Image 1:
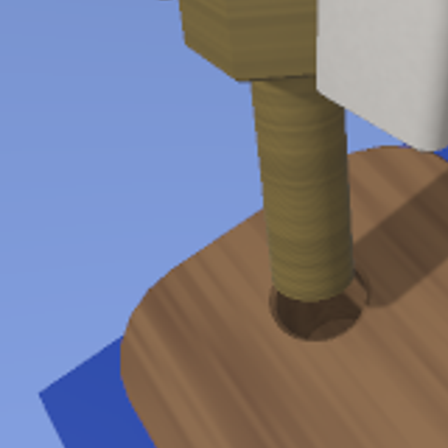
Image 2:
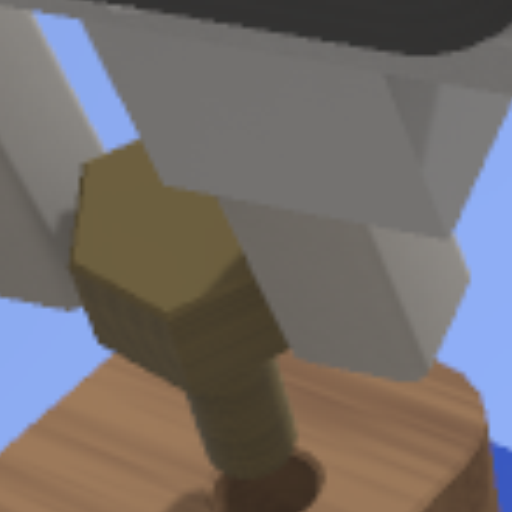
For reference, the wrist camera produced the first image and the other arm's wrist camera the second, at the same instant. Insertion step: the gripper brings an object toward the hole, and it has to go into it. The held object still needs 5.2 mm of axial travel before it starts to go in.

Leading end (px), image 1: [312, 274]
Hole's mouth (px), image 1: [319, 294]
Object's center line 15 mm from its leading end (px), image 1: [301, 142]
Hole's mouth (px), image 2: [264, 484]
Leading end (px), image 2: [250, 437]
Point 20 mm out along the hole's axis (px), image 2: [229, 309]
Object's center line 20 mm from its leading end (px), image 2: [214, 326]
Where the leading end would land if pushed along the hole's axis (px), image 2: [259, 481]
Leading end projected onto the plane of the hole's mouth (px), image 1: [322, 300]
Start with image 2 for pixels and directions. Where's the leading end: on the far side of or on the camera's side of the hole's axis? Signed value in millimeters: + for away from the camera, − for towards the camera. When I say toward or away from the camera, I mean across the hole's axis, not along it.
0.6
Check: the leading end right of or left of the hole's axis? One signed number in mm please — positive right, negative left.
-0.4
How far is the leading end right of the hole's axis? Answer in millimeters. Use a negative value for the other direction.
-0.4
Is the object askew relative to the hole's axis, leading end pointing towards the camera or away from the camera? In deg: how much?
21.6° away
